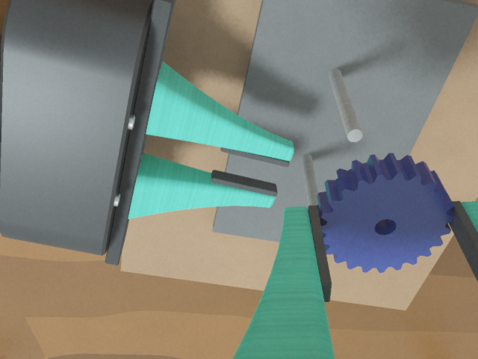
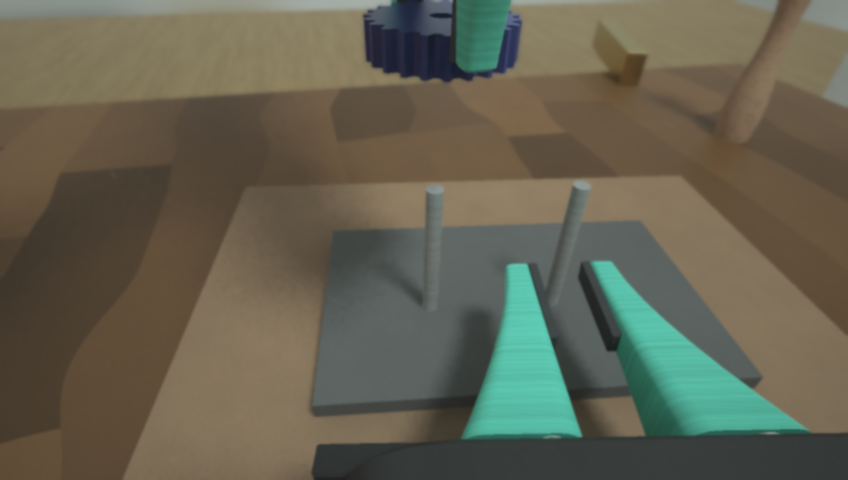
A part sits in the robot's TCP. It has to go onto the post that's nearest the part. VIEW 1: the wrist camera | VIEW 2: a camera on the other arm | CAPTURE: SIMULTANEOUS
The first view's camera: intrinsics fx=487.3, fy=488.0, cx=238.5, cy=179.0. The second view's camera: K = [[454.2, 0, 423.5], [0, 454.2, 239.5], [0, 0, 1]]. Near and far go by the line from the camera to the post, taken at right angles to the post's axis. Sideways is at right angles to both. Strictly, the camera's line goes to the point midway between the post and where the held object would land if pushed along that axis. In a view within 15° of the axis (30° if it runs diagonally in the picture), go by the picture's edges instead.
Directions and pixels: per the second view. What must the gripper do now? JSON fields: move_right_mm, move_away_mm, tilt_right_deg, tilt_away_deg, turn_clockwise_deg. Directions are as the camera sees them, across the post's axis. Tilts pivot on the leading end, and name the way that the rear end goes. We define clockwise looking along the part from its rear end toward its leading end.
{"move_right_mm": 0.0, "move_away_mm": 0.0, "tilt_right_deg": 0, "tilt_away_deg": 0, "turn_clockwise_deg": 0}
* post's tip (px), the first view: (355, 135)
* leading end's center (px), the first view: (378, 205)
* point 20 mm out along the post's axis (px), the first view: (366, 170)
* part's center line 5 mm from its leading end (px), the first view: (382, 217)
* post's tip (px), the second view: (434, 189)
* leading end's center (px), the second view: (440, 56)
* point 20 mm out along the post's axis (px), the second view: (437, 123)
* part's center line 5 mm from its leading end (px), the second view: (441, 34)
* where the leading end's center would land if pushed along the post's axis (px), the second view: (434, 189)
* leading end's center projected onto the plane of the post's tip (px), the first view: (355, 135)
